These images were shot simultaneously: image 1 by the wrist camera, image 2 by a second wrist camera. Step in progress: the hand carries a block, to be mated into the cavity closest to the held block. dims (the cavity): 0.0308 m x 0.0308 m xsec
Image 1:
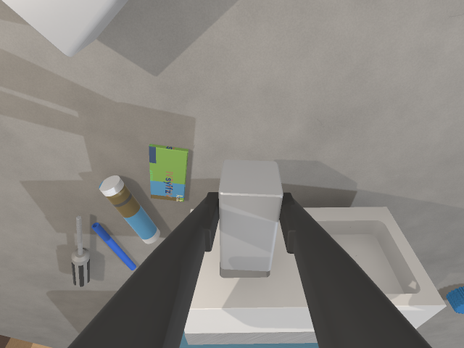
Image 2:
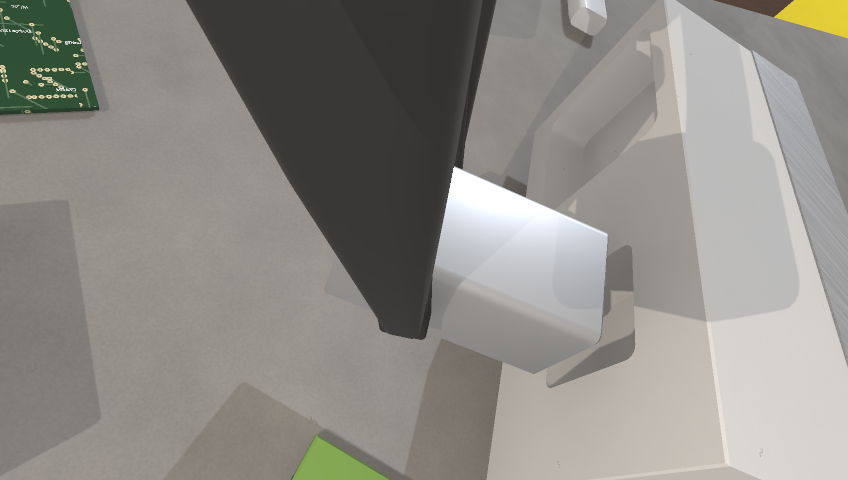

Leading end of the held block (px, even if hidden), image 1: (245, 250)
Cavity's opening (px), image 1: (243, 254)
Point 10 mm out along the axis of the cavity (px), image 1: (244, 245)
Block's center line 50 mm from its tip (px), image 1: (249, 187)
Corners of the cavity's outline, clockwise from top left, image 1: (220, 234), (265, 234), (270, 277), (219, 278)
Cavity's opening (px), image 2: (587, 317)
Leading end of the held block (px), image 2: (570, 306)
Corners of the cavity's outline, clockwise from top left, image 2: (553, 289), (631, 240), (635, 356), (545, 390)
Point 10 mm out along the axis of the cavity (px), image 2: (554, 301)
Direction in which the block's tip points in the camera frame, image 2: [0.92, 0.38, 0.12]
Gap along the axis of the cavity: 5.2 mm
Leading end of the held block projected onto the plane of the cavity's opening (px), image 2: (587, 314)
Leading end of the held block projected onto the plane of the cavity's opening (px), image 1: (245, 254)
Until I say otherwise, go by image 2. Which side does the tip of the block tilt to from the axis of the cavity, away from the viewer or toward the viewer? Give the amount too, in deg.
Toward, 6 deg
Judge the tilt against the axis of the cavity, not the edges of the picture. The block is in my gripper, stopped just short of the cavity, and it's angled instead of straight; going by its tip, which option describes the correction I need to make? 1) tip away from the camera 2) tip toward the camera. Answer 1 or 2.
1
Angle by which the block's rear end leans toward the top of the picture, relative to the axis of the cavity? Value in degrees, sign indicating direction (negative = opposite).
-3
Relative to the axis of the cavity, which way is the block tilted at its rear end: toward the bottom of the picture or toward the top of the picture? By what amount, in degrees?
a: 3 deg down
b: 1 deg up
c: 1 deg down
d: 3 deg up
a
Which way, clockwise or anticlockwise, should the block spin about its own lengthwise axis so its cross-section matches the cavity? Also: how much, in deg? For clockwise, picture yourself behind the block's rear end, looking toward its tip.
Anticlockwise, 3 deg
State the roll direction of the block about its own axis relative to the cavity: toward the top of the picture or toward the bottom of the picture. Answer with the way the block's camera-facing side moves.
Down
